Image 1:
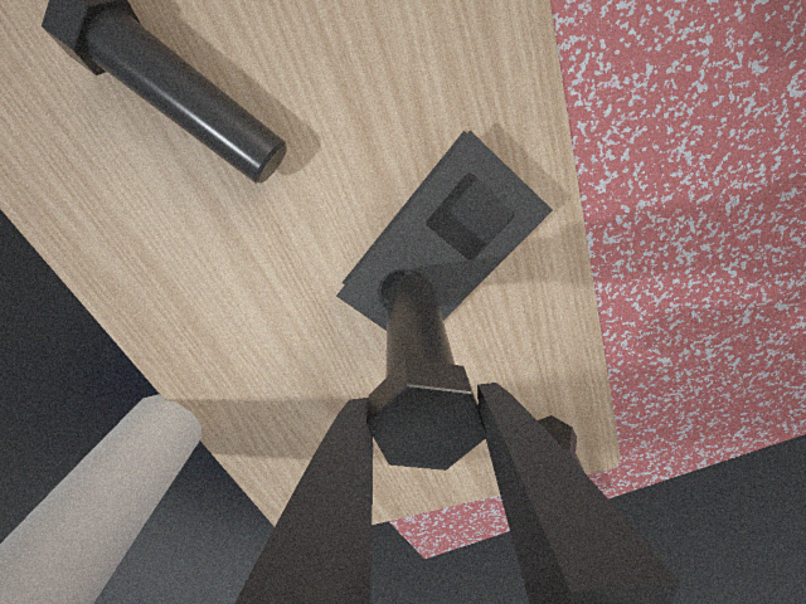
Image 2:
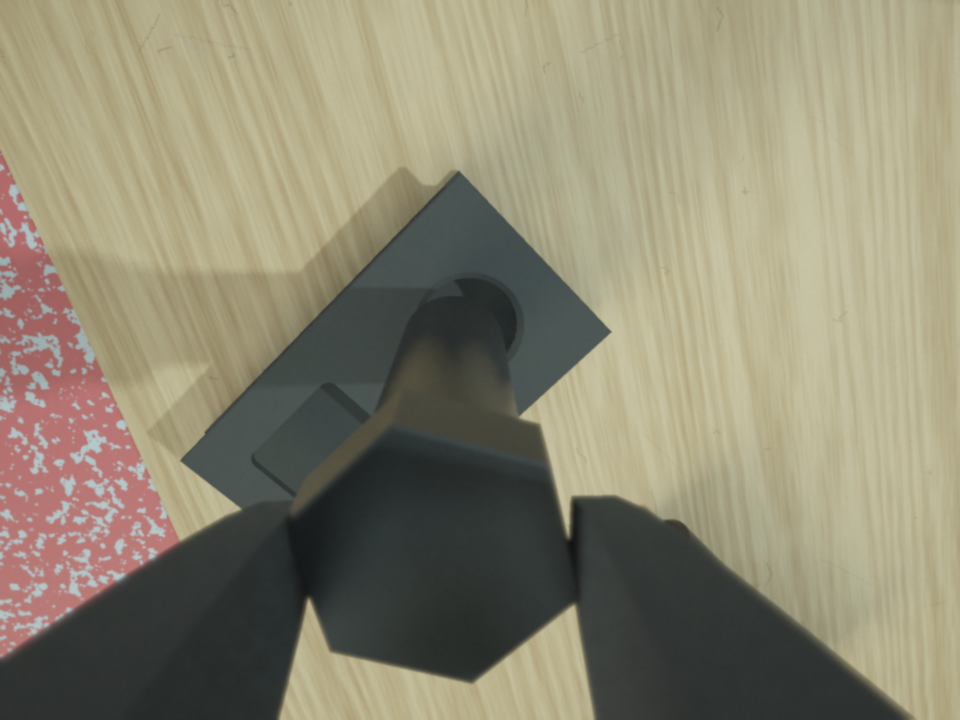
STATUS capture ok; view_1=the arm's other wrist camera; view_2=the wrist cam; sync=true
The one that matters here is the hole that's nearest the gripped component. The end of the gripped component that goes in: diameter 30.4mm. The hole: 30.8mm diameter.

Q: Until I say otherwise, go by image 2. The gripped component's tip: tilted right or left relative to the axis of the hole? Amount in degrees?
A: right, 2°
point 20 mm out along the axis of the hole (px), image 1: (403, 306)
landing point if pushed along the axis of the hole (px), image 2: (452, 335)
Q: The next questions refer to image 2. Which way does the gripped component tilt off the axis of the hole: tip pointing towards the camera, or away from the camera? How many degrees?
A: 0°
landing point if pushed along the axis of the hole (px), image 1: (411, 288)
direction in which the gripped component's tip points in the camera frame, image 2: [-0.02, -0.30, 0.95]
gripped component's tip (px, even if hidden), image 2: (453, 343)
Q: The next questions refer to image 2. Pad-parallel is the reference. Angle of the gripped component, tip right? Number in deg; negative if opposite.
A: 0
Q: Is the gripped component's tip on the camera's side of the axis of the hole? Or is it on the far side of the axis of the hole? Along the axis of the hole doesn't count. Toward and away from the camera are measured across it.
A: far side
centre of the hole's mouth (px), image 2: (469, 327)
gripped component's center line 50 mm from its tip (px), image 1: (416, 336)
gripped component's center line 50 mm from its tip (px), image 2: (448, 404)
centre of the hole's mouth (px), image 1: (403, 292)
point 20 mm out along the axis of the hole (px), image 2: (471, 344)
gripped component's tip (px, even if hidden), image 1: (411, 294)
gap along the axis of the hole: 10 mm
